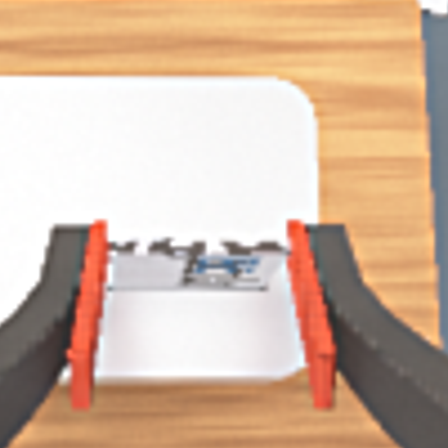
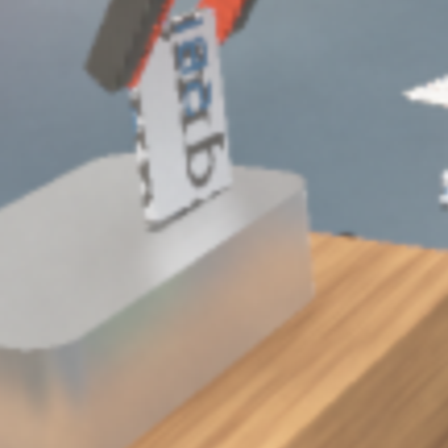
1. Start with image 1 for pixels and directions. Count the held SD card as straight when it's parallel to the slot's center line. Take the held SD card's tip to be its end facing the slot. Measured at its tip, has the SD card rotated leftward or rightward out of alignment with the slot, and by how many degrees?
Leftward, 3.3°

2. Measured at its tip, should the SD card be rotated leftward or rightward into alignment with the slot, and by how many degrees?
Rightward, 3.3°

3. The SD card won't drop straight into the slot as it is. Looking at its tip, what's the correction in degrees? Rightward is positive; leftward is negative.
+3.3°
